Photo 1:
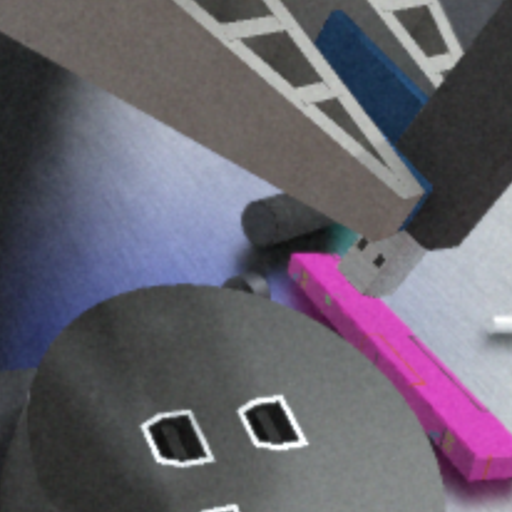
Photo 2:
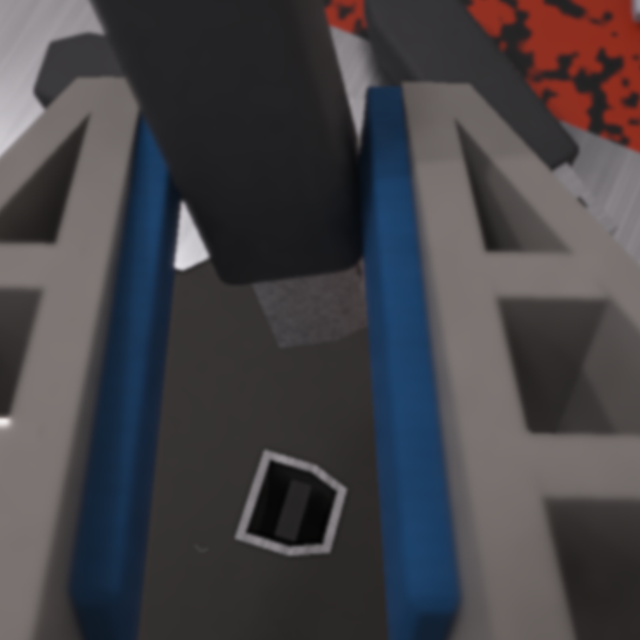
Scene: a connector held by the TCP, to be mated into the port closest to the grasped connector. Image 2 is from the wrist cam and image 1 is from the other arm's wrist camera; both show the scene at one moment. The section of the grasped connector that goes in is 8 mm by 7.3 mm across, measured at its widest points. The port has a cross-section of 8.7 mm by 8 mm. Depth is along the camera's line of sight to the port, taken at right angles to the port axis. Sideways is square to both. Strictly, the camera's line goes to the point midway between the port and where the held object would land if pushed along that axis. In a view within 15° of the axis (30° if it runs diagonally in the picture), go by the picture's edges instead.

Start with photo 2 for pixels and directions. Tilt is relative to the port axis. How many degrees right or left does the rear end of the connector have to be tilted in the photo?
16° right.
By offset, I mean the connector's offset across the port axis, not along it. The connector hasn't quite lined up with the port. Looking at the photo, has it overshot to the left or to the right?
It has overshot to the right.
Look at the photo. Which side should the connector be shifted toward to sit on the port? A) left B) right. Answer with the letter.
A
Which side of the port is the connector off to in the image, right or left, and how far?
Right, 0.6 mm
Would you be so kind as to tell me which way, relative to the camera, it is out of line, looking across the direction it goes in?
Away from the camera
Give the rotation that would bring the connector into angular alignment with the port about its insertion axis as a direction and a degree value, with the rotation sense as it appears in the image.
clockwise 16 deg
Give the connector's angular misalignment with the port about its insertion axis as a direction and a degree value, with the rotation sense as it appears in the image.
anticlockwise 16 deg
